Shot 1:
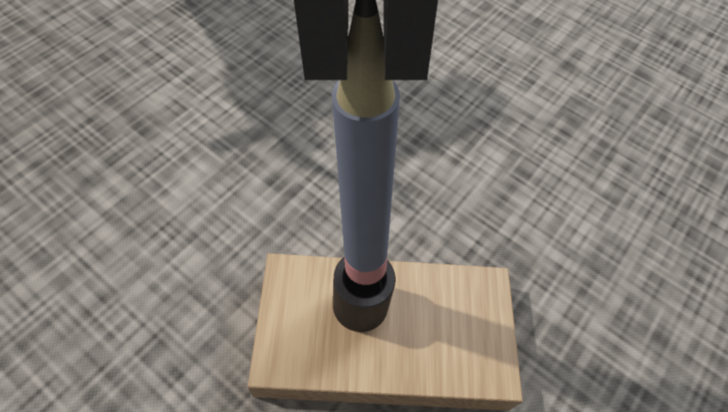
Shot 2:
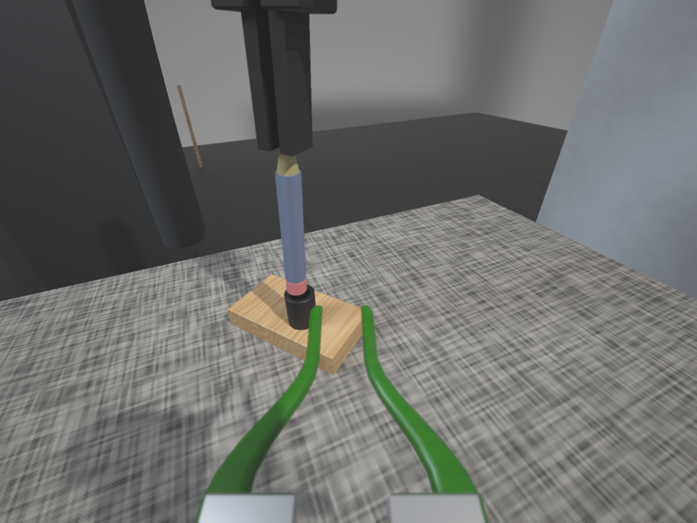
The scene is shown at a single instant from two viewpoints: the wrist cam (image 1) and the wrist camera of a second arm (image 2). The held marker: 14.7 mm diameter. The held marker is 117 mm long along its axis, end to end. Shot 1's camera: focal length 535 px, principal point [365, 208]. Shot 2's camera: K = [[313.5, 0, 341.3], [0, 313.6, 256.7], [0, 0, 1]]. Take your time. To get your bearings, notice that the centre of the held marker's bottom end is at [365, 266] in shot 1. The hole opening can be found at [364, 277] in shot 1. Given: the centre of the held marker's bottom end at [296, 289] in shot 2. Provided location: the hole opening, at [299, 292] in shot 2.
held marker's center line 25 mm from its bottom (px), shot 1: [365, 233]
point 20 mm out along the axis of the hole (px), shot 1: [368, 253]
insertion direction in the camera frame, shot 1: [-0.06, 0.51, 0.86]
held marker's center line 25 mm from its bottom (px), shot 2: [294, 261]
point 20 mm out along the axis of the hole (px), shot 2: [296, 270]
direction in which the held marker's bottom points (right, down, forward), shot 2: [-0.03, 0.82, 0.58]
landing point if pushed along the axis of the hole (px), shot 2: [297, 294]
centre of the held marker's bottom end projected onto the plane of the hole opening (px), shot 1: [365, 271]
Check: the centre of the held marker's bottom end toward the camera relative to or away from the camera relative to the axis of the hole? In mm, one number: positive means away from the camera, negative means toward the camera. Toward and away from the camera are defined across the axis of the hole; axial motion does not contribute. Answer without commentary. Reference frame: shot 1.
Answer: 2.2
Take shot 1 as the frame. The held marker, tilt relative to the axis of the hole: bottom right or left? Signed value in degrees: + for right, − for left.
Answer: 4
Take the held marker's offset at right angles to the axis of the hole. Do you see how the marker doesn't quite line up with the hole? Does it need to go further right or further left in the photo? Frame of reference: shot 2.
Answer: It needs to go further right.
